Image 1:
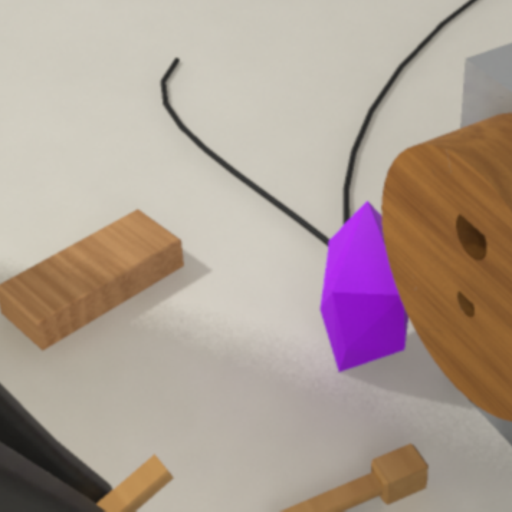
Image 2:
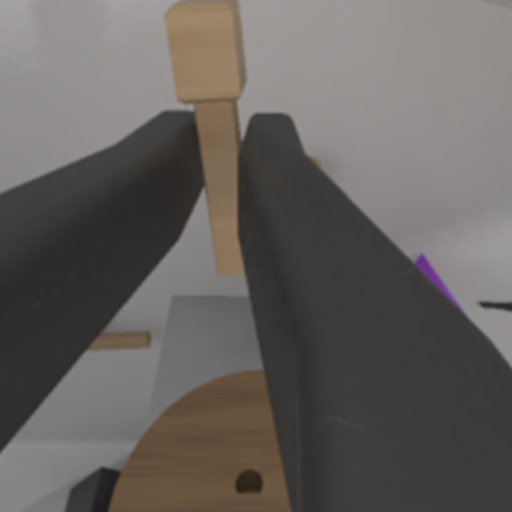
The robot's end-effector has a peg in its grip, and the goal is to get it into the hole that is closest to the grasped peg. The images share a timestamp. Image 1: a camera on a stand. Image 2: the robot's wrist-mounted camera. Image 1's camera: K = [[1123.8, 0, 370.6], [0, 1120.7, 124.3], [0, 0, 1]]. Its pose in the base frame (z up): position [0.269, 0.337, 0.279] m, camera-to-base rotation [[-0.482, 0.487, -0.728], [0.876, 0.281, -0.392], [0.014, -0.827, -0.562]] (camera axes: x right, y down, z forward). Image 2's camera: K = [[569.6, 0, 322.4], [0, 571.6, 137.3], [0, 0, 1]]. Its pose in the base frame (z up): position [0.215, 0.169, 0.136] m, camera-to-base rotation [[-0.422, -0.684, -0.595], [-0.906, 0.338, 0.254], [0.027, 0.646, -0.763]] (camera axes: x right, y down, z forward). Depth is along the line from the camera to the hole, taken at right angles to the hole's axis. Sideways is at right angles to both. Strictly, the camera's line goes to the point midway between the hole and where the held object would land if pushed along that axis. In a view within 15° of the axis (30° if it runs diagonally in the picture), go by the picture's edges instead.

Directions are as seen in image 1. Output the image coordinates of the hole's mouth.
(465, 304)
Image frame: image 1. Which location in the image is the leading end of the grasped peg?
(164, 465)
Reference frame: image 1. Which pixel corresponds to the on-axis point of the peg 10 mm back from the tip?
(128, 496)
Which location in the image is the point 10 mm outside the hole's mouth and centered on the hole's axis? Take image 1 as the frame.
(434, 318)
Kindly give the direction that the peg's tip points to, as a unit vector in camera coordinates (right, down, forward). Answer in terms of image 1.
[0.74, -0.60, 0.31]
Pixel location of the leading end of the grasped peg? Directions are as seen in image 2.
(235, 268)
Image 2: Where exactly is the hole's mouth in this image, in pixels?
(249, 483)
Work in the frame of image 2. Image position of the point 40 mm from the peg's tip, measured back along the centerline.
(209, 52)
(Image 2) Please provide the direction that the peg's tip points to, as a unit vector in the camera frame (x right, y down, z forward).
[0.05, 0.93, 0.36]
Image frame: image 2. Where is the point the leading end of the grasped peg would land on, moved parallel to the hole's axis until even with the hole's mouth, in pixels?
(248, 457)
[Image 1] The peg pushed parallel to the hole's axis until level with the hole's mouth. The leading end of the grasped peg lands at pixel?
(465, 324)
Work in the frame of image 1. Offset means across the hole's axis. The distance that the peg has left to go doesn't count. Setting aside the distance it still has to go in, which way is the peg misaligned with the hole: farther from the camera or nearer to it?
Farther
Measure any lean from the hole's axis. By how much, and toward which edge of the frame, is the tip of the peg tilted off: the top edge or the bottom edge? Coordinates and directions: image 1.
16° toward the top edge
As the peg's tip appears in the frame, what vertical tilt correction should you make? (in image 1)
Tip tilted down
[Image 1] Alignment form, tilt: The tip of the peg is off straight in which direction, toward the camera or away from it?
The tip is off straight by 12° toward the camera.
